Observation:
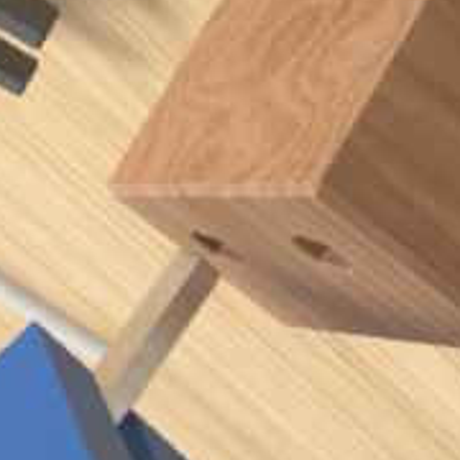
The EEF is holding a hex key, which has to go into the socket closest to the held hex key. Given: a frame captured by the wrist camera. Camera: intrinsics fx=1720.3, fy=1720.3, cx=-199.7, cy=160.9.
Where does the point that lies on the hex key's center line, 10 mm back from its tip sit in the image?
x=139, y=350
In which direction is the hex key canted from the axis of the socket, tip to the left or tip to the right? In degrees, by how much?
right, 4 deg
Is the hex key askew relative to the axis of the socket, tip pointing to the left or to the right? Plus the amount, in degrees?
right, 4 deg
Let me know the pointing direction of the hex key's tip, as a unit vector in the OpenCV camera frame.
[0.60, -0.75, 0.28]
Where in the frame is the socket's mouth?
x=216, y=248
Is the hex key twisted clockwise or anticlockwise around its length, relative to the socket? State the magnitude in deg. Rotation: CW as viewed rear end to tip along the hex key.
0 deg
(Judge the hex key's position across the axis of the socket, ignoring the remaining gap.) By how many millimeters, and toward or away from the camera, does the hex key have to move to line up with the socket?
1.6 mm away from the camera.
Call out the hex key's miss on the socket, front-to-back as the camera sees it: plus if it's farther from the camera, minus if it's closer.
-1.6 mm
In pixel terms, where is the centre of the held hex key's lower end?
x=199, y=265
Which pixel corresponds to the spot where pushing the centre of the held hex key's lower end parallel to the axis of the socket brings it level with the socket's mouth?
x=213, y=241
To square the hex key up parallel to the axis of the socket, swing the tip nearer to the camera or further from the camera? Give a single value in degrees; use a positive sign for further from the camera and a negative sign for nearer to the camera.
-7
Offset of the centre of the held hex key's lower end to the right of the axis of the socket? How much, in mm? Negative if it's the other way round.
-0.6
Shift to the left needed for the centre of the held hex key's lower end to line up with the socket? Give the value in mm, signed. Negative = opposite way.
-0.6
